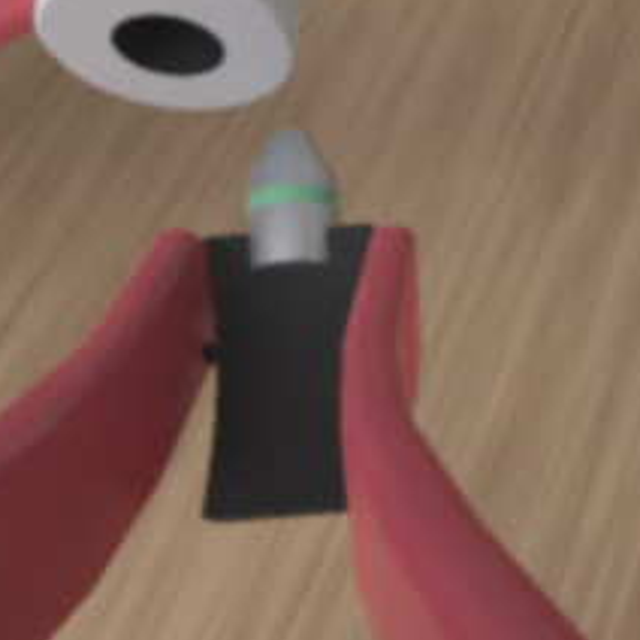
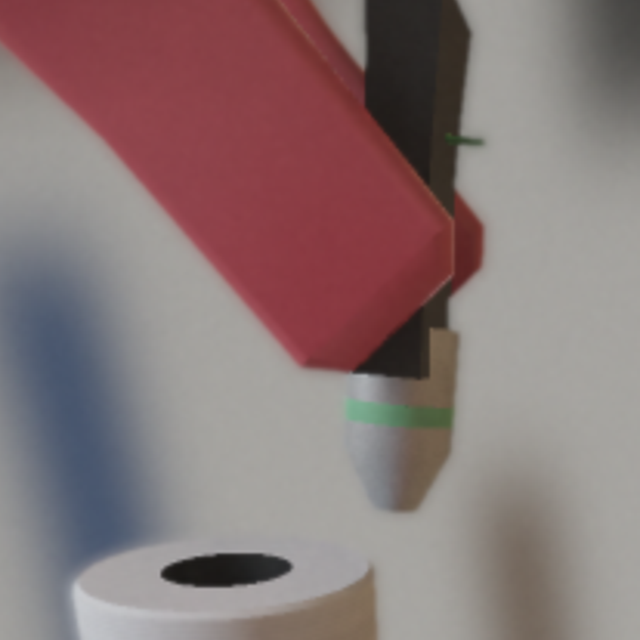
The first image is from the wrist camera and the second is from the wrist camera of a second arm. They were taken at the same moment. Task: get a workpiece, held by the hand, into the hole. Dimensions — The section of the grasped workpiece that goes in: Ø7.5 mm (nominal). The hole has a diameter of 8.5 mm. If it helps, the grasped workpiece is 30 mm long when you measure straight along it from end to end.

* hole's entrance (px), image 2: (227, 569)
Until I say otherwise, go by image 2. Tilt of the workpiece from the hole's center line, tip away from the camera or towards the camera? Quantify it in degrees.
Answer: towards, 3°
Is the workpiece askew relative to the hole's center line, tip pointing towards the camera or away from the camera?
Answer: towards
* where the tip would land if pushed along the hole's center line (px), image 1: (293, 110)
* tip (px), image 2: (395, 509)
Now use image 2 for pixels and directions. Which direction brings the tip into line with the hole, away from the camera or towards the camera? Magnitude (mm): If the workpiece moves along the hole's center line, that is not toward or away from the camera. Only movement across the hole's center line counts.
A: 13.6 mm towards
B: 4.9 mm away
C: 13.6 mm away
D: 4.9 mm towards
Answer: D
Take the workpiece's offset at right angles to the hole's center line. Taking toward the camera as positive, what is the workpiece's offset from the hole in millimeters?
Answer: -4.9 mm
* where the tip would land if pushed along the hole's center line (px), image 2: (396, 544)
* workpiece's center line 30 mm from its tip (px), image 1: (299, 507)
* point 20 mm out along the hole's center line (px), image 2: (192, 232)
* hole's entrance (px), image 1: (168, 46)
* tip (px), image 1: (291, 136)
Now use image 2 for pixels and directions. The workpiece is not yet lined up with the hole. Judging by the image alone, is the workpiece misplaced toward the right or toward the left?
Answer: Toward the right
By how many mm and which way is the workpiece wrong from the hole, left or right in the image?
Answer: 11.5 mm right
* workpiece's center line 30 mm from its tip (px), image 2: (422, 10)
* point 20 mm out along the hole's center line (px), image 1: (134, 293)
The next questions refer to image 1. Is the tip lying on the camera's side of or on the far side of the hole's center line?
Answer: far side
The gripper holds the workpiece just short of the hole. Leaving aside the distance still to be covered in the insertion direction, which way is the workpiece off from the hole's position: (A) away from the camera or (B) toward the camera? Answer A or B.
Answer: A
